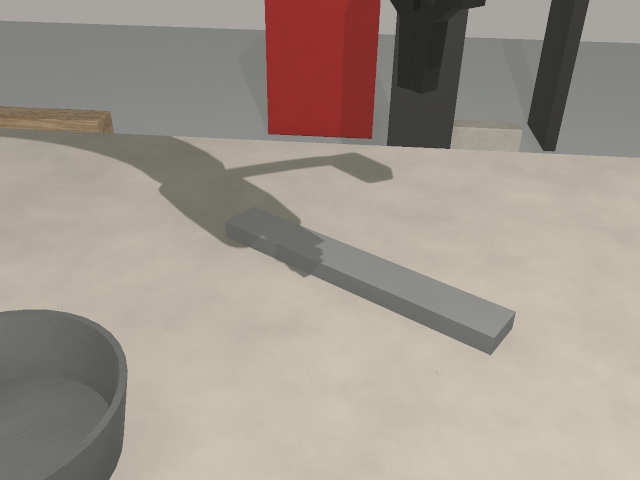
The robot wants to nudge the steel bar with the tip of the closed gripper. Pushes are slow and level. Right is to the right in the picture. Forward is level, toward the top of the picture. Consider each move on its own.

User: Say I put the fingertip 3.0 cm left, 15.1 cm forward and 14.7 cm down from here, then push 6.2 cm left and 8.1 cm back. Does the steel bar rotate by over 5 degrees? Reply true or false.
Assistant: true

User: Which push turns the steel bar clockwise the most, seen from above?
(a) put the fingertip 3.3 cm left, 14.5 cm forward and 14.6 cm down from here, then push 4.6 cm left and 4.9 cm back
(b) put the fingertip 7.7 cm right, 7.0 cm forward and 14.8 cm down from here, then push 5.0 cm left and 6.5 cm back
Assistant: (b)

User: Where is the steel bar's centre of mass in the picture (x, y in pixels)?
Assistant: (354, 269)
